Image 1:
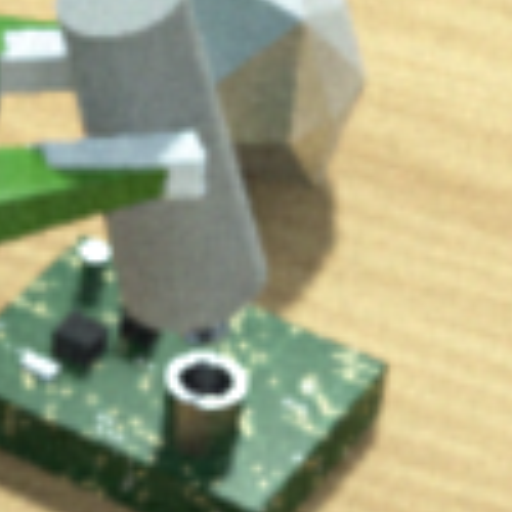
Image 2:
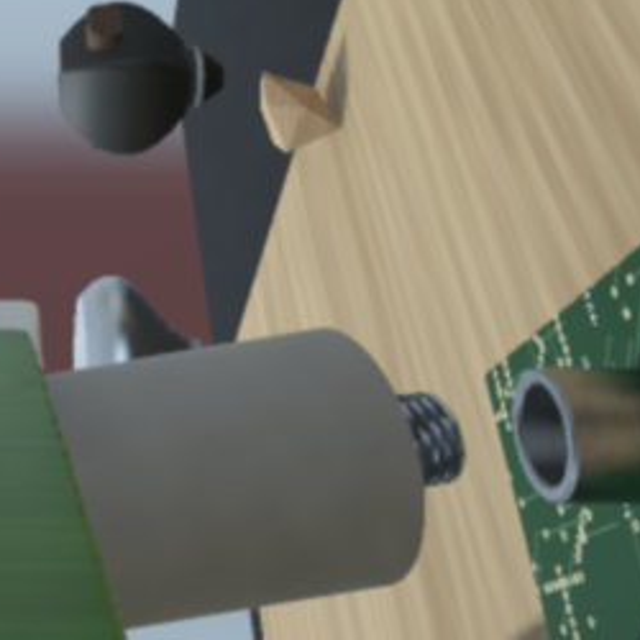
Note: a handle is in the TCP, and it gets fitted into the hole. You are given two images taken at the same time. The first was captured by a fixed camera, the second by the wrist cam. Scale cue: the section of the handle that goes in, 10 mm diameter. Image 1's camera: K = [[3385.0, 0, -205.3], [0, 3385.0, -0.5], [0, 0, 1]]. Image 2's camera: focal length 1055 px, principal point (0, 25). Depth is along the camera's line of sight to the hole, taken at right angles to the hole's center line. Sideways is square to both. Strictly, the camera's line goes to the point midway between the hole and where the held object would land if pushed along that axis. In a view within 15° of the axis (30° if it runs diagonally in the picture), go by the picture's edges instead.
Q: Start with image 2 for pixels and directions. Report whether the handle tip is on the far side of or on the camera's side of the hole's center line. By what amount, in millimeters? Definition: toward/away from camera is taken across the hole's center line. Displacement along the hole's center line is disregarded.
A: 1.6 mm to the camera's side

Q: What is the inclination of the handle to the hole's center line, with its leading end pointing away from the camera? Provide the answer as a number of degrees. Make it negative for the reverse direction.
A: 14.5

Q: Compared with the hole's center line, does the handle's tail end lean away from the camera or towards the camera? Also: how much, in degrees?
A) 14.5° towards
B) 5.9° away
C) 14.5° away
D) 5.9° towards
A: A

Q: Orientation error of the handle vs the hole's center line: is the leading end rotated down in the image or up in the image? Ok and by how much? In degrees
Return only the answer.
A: 8.4° up

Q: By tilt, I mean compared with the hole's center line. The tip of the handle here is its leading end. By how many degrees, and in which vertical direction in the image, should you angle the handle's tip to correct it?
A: 8.4° down
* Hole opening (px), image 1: (206, 379)
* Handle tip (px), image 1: (205, 328)
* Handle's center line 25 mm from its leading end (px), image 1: (178, 225)
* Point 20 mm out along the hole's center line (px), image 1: (217, 292)
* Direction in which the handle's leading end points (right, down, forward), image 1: [0.26, 0.78, 0.57]
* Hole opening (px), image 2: (540, 433)
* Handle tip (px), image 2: (437, 436)
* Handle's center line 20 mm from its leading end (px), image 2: (277, 463)
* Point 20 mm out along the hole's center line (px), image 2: (363, 431)
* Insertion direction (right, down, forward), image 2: [1.00, 0.01, -0.01]
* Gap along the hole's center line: 12.3 mm
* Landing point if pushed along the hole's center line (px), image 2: (548, 437)
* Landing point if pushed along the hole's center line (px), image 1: (198, 381)

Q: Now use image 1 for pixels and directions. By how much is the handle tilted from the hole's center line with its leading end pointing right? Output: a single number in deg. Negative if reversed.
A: 15.6

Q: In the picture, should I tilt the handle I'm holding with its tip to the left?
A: Yes
